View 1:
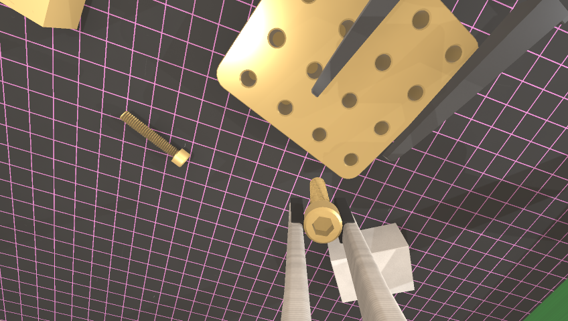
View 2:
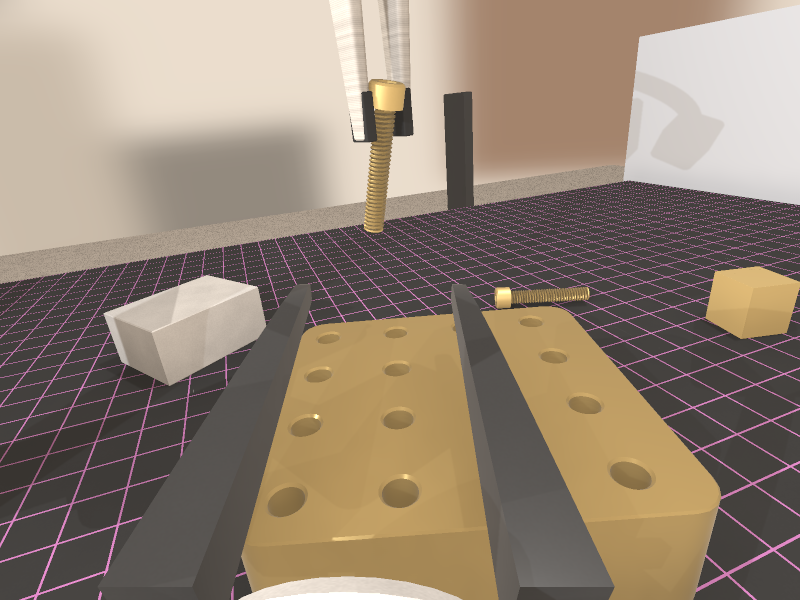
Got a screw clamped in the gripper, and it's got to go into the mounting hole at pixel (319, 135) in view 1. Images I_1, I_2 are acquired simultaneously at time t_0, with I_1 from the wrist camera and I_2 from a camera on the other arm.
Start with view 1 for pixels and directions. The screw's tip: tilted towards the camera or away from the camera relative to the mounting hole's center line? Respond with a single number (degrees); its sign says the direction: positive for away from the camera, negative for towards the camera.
14
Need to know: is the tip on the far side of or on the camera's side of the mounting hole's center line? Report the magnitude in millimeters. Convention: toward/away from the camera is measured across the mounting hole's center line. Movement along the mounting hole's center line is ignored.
Far side, 15.3 mm
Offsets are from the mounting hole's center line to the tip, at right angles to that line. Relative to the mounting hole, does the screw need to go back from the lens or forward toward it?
Forward toward the lens, 15.3 mm.
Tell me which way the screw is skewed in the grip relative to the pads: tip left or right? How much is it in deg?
Right, 4°
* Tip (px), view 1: (317, 184)
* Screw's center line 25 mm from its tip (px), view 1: (319, 196)
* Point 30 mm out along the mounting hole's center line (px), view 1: (323, 148)
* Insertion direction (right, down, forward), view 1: [0.02, -0.40, 0.92]
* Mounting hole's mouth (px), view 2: (395, 332)
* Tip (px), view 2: (373, 228)
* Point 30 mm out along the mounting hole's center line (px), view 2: (390, 276)
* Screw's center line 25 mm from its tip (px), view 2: (378, 179)
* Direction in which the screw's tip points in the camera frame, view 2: [-0.12, 0.84, 0.52]
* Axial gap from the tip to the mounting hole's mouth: 49.4 mm
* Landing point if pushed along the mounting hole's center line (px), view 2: (382, 319)
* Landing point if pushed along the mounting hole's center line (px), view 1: (312, 155)
